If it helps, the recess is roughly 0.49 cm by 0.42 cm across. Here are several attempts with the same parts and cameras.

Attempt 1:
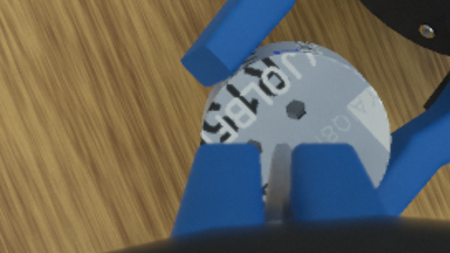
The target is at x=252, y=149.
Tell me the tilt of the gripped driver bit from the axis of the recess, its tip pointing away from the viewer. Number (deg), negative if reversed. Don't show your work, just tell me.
+7
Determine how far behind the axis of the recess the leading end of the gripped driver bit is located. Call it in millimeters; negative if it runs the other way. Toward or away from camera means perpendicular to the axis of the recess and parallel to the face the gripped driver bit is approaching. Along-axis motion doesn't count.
-4
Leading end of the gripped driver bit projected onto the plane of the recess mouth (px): x=276, y=128
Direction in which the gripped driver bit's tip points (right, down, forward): [0.10, -0.18, 0.98]
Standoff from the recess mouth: 17 mm

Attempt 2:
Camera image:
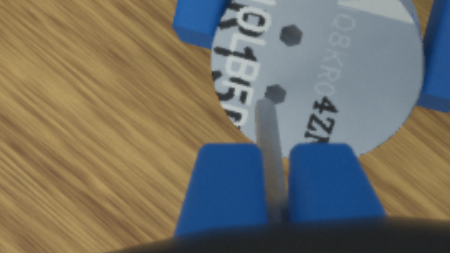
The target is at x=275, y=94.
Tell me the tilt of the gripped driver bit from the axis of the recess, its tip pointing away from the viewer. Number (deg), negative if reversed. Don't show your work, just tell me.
+5
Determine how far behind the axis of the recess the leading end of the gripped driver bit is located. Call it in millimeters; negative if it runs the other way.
0
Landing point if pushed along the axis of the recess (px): x=270, y=90
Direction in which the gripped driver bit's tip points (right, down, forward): [0.02, -0.41, 0.91]
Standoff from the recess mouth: 8 mm

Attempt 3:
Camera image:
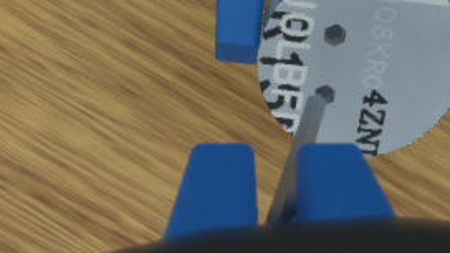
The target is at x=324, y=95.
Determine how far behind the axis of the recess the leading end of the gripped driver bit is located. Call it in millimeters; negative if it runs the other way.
-3
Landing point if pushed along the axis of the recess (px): x=313, y=81
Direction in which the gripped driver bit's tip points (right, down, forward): [0.23, -0.42, 0.88]
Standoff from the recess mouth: 12 mm

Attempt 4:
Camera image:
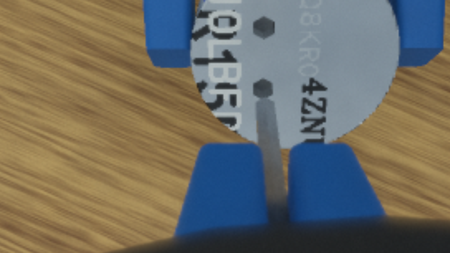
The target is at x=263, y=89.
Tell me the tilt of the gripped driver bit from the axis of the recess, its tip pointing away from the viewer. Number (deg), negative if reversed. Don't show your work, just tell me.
0
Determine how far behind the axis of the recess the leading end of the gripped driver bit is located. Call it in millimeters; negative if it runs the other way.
0
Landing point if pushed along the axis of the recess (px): x=263, y=89
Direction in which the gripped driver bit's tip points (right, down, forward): [0.02, -0.41, 0.91]
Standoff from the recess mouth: 10 mm

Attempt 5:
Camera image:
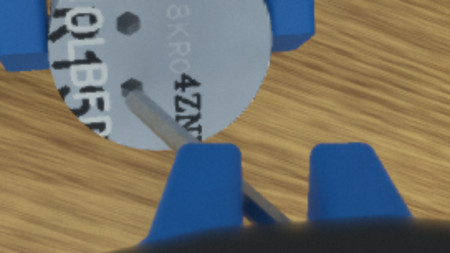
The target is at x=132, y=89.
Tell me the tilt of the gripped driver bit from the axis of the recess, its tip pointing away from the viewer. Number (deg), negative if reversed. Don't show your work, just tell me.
-7
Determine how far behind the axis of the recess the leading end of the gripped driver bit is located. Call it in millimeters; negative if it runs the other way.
0
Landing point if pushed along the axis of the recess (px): x=131, y=89
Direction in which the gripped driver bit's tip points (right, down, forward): [-0.53, -0.43, 0.73]
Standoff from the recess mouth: 5 mm

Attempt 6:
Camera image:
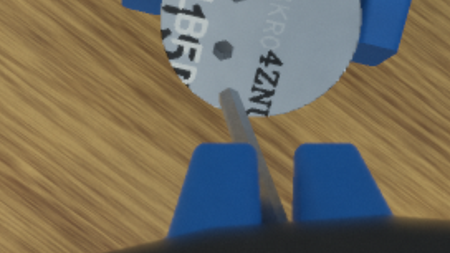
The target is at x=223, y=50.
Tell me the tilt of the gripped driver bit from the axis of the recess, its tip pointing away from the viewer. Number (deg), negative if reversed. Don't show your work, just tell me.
-2
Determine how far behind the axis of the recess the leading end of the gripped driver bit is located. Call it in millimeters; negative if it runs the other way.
+3
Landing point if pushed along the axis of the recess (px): x=229, y=65
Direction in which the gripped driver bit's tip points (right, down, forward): [-0.14, -0.45, 0.88]
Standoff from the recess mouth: 18 mm

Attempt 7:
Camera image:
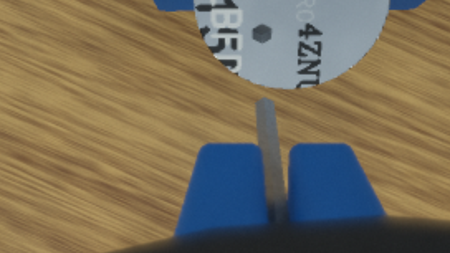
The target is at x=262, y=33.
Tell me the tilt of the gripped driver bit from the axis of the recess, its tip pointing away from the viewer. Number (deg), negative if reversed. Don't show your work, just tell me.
+6
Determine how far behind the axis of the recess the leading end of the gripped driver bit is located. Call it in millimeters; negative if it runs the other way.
+5
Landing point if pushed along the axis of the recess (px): x=260, y=54
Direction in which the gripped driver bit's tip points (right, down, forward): [0.02, -0.41, 0.91]
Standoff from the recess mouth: 25 mm
